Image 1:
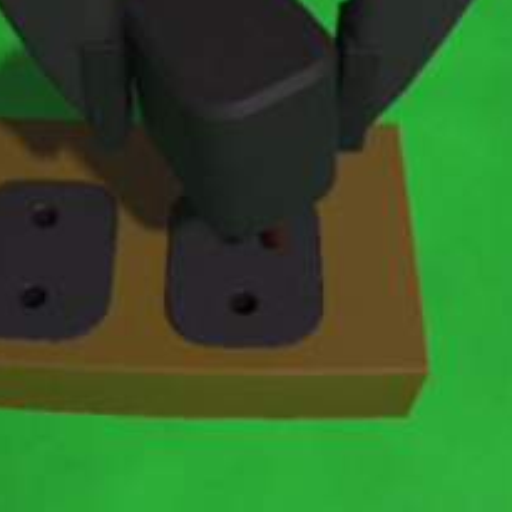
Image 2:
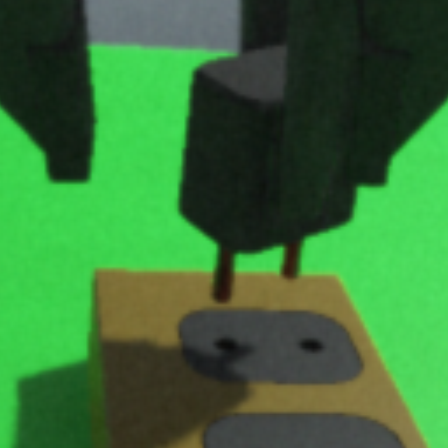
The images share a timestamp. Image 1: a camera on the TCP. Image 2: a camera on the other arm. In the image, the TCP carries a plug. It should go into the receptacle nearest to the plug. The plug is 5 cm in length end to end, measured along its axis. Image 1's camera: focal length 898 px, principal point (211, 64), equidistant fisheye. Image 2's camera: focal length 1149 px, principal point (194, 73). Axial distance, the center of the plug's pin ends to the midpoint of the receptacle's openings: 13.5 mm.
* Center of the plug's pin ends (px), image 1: (245, 205)
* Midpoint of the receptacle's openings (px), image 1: (243, 260)
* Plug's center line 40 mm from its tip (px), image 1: (225, 60)
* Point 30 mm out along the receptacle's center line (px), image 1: (247, 171)
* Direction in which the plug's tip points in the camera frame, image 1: [0.11, 0.68, 0.72]
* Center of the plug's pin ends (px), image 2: (255, 287)
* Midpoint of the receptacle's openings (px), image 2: (268, 344)
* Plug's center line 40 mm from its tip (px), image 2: (279, 115)
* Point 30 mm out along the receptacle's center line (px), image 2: (283, 216)
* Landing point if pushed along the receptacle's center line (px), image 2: (249, 344)
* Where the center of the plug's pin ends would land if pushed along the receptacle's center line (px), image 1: (243, 242)
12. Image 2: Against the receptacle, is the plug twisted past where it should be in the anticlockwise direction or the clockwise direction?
anticlockwise
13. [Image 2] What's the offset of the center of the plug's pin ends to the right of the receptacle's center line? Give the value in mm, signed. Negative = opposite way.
-4.1
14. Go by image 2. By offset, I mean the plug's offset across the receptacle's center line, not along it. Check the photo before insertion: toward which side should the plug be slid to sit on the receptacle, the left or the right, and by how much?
The right, 4.1 mm
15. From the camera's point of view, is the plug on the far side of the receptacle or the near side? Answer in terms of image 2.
The near side
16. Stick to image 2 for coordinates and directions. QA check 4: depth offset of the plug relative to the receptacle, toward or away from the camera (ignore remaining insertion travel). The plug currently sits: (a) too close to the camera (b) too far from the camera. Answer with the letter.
a
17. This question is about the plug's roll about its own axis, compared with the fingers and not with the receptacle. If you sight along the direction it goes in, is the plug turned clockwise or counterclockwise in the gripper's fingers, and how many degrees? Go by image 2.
Counterclockwise, 30 degrees
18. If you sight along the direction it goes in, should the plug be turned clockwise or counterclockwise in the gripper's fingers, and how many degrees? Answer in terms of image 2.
Clockwise, 30 degrees
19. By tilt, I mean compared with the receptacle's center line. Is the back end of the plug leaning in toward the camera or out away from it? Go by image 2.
toward
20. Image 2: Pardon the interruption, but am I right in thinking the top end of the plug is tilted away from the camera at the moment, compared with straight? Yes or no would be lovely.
No
